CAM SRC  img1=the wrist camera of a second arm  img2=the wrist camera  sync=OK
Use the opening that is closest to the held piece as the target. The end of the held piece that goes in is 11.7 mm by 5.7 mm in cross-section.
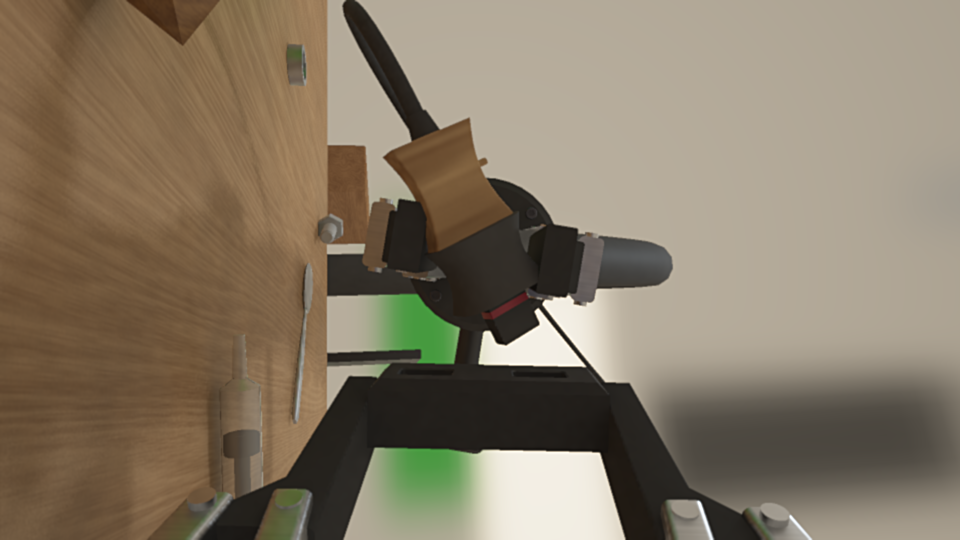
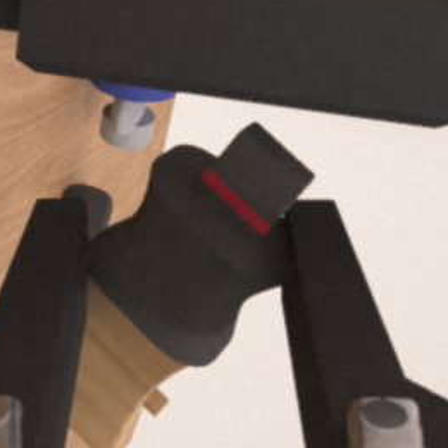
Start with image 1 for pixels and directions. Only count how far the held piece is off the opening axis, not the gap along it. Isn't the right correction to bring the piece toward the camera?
Yes

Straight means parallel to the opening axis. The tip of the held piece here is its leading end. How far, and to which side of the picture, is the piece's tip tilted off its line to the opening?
25° to the right

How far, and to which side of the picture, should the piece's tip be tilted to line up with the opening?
25° to the left

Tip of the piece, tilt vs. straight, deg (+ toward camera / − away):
-9°

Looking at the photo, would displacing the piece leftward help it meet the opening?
No

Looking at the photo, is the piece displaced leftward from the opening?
Yes
